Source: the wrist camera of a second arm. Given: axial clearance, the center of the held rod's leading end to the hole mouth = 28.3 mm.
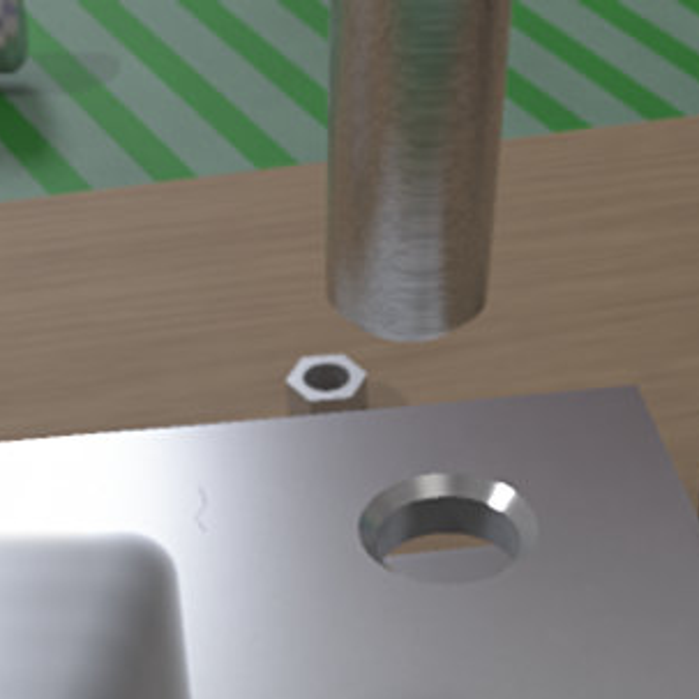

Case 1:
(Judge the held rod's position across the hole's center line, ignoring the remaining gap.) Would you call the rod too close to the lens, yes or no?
Yes
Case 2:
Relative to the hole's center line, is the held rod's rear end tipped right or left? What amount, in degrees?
3° right
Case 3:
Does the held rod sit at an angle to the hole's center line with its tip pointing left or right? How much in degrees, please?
3° left
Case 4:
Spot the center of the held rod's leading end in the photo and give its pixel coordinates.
(405, 308)
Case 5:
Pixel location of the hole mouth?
(447, 526)
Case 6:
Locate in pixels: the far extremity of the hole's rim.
(447, 483)
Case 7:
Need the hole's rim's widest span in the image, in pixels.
146
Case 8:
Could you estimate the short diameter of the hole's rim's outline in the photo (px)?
89
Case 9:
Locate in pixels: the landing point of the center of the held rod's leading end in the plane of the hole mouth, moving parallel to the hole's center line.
(408, 549)
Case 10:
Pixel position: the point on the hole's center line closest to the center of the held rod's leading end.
(448, 287)
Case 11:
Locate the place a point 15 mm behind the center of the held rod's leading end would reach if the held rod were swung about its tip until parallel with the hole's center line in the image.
(403, 158)
